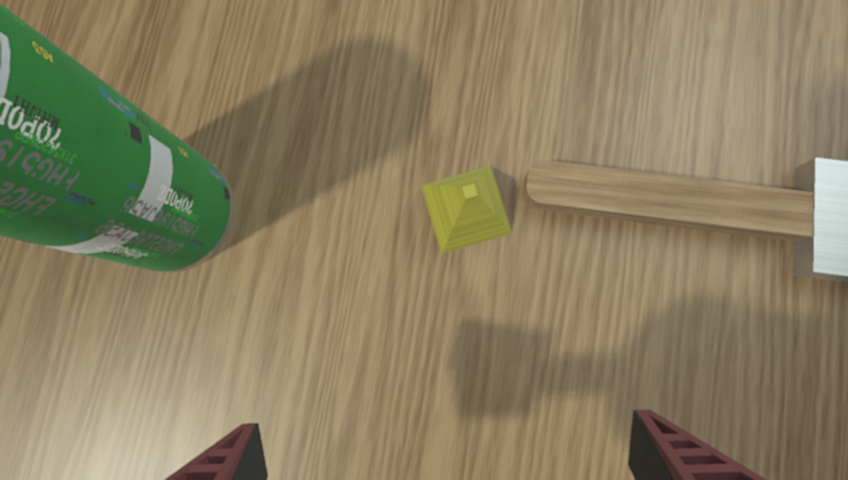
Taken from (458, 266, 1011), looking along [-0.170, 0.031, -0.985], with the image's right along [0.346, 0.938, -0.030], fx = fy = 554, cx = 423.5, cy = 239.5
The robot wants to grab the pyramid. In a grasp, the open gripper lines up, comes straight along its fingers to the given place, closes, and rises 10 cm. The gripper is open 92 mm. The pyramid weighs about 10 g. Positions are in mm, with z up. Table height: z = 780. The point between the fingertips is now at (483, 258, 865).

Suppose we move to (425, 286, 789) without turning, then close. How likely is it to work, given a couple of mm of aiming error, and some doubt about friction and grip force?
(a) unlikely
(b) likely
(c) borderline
a
